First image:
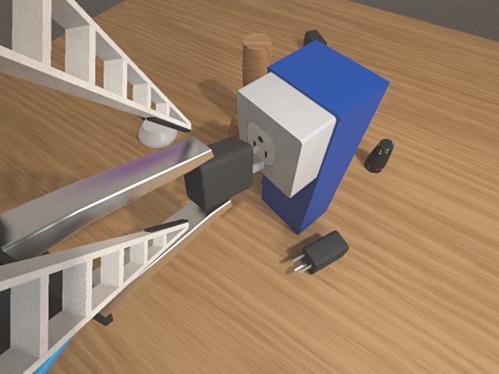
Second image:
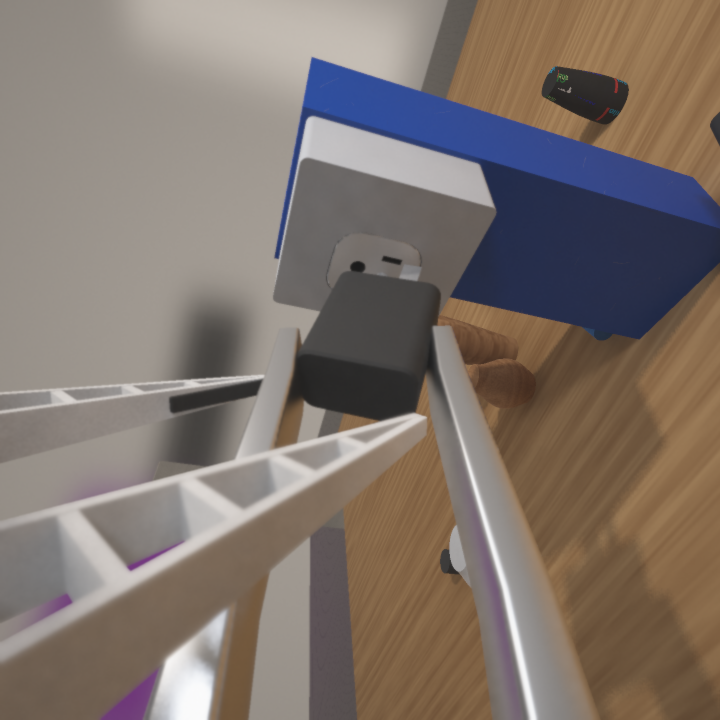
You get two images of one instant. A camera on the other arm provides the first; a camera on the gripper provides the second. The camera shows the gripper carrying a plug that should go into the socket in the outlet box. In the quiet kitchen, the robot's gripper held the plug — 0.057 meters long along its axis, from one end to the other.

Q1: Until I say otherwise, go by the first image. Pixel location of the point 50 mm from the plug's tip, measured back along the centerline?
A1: (202, 179)

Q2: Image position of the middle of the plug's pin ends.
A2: (258, 154)

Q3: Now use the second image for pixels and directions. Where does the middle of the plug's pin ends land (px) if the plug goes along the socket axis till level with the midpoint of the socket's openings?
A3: (397, 275)

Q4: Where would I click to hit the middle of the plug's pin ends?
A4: (398, 279)

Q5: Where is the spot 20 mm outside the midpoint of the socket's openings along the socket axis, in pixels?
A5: (374, 307)

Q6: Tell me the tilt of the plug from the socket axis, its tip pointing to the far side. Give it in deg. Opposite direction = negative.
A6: 6

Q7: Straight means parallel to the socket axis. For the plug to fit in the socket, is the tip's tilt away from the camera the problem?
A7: Yes

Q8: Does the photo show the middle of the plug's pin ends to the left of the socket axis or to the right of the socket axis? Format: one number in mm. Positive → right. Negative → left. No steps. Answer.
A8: 8.9

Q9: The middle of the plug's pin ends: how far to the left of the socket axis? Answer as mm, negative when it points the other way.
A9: -8.9

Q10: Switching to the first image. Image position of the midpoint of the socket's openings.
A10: (260, 144)

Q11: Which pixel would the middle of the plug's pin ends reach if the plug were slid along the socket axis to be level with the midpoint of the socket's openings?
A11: (260, 153)

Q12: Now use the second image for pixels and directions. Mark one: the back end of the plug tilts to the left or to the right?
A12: left

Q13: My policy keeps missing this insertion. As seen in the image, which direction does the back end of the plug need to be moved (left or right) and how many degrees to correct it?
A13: Right, 15 degrees

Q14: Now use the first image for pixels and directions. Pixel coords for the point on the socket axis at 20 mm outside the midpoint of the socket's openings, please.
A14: (238, 159)

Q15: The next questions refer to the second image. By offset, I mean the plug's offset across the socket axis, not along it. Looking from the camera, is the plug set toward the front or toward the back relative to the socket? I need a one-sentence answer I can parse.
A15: It is set toward the back.

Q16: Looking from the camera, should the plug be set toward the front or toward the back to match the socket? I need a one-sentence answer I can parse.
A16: It should be set toward the front.

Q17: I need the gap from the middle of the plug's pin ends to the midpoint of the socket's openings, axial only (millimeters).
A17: 2.3 mm

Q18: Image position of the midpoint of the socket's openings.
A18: (373, 270)

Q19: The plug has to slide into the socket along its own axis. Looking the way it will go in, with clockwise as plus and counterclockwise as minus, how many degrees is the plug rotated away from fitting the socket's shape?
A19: -17°

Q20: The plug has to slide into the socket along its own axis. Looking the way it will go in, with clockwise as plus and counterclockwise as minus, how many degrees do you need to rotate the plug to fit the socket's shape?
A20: +17°
